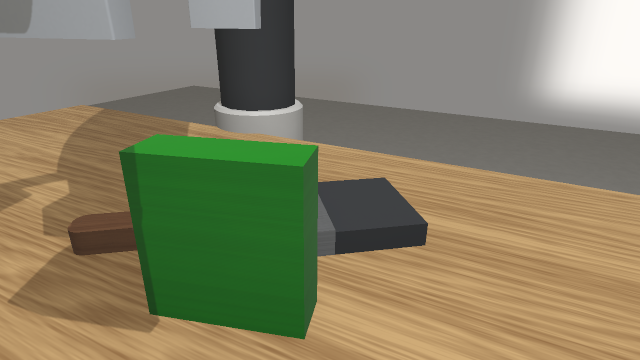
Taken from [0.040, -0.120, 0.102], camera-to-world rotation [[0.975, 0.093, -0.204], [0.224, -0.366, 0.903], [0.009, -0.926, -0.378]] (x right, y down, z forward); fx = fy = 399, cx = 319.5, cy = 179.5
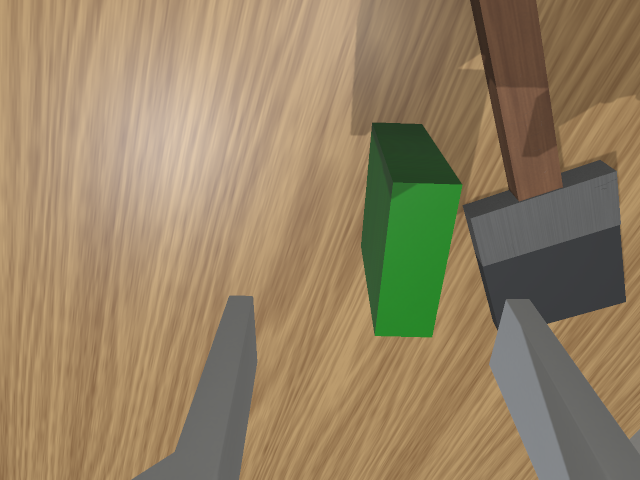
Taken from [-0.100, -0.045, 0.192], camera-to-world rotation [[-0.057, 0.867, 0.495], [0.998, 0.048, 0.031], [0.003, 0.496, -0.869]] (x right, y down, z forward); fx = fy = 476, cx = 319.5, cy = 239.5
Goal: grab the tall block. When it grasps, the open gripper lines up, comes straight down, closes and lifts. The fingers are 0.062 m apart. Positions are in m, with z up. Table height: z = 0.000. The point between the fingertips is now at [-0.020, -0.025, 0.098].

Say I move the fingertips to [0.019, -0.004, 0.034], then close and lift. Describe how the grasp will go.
It's held firmly, and lifts cleanly.

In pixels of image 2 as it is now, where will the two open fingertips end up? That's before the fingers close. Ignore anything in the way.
[325, 304] and [473, 305]
